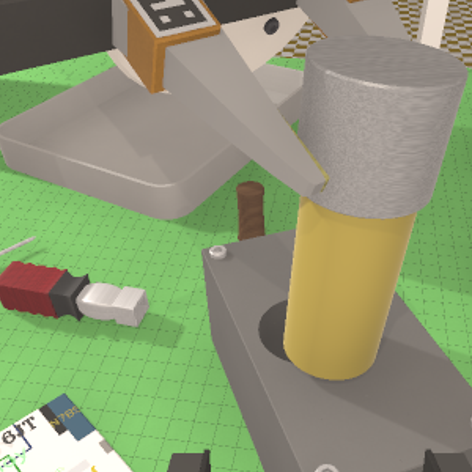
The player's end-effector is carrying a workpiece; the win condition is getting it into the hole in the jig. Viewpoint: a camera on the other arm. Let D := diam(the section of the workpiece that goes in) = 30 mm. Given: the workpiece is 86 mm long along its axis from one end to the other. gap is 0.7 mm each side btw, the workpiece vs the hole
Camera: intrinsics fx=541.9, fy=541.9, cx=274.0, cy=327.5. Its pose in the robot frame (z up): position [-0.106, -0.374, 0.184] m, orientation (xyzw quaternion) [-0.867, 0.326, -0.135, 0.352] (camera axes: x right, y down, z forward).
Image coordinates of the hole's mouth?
(304, 329)

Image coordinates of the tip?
(329, 344)

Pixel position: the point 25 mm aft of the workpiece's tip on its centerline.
(341, 283)

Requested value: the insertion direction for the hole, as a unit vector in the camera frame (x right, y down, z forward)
[0.00, 0.70, 0.72]

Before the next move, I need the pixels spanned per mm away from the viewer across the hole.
2.1

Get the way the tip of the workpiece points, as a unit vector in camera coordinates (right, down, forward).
[-0.07, 0.73, 0.68]

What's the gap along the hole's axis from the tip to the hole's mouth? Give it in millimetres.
3.1 mm

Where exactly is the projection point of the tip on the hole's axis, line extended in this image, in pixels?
(305, 322)

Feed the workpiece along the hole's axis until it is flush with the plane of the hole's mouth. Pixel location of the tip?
(329, 351)

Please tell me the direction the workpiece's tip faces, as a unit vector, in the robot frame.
[-0.08, 0.01, -1.00]

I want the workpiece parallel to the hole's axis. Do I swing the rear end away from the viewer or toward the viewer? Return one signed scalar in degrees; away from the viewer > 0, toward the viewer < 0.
-3

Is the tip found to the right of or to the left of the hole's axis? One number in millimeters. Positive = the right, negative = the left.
8.7

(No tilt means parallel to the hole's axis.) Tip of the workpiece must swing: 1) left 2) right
2

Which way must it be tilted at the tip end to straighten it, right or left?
right

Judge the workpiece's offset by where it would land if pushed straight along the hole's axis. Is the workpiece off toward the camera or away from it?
toward

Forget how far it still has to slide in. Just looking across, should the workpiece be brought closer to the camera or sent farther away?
farther away

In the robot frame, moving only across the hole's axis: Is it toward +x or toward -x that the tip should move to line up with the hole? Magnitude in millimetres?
1.0 mm +x

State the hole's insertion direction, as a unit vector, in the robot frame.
[0.00, 0.00, -1.00]
